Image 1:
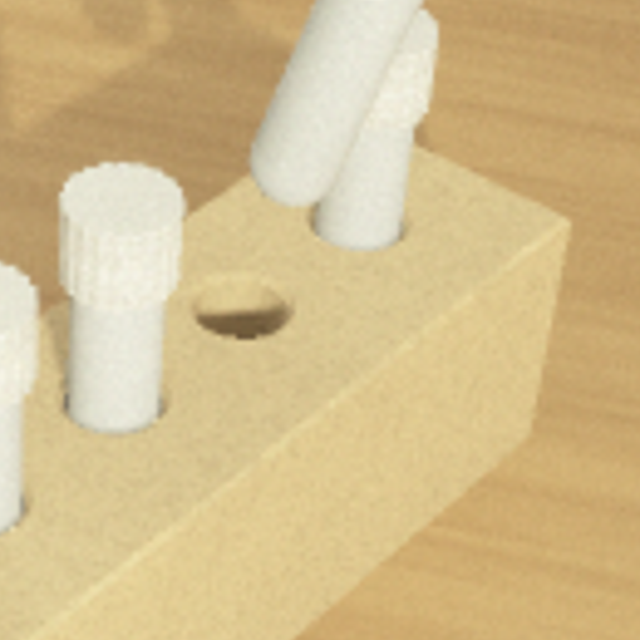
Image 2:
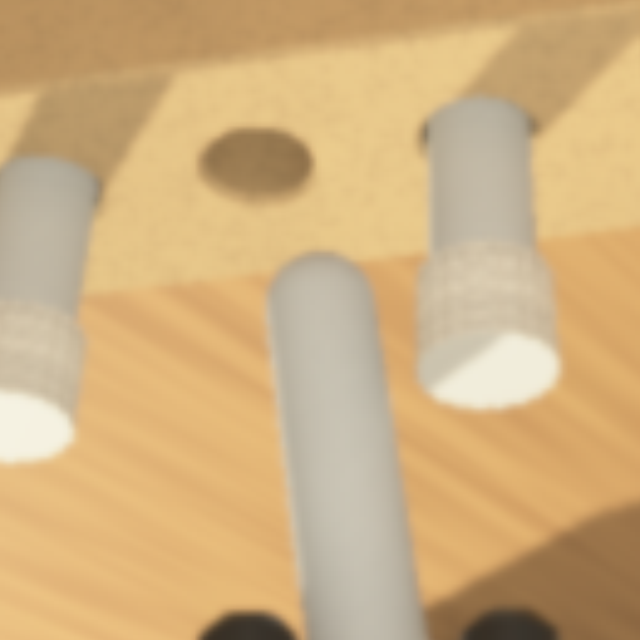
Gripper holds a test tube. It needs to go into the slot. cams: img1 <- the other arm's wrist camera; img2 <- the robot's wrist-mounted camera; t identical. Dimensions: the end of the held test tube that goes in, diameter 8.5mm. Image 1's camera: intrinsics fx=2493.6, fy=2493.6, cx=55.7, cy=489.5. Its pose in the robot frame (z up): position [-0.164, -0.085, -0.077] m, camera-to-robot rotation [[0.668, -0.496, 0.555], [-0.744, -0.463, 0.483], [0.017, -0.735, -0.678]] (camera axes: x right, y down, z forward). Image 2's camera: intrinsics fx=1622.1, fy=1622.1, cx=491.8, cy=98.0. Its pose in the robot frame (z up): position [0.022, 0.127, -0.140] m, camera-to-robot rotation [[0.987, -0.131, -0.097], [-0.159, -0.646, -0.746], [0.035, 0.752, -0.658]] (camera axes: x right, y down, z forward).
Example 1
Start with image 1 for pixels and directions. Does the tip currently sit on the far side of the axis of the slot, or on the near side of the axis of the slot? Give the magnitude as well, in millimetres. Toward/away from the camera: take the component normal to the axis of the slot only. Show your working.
Image 1: tip at (280, 194), slot at (241, 304)
Image 2: tip at (313, 256), slot at (259, 167)
Let g be the gap along the axis, d the offset away from image 1's camera, and s the offset to the right in image 1
s ≈ 2.7 mm
In image 1 it looks 10.6 mm out along the axis: 0.79 g + 0.62 d = 10.6
In image 2 it looks 6.7 mm out along the axis: 0.78 g - 0.5 d + 0.37 s = 6.7
Solving: g = 10.1 mm, d = 4.3 mm
Answer: 4.3 mm to the far side
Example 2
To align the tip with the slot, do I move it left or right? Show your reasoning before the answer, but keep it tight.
Tip at (280, 194), slot at (241, 304)
Gap along the axis ≈ 10.1 mm
Pushed straight in, it lands at (272, 279)
Its miss has a component of 28.4 px right
Scale that way ≈ 10.42 px/mm
Offset = 28.4 / 10.42 = 2.7 mm
Answer: left
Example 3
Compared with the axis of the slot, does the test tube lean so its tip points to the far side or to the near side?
far side
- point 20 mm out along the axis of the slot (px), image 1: (256, 130)
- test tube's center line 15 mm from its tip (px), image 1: (336, 72)
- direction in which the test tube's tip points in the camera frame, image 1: [-0.27, 0.65, 0.71]
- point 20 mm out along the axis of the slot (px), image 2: (243, 373)
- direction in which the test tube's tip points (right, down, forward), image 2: [-0.18, -0.87, 0.46]
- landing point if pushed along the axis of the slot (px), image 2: (318, 157)
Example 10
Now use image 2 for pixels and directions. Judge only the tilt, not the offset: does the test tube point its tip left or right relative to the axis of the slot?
left
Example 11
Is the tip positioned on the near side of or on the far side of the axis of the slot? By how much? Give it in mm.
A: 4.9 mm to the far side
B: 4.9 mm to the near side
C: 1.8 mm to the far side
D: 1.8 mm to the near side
D
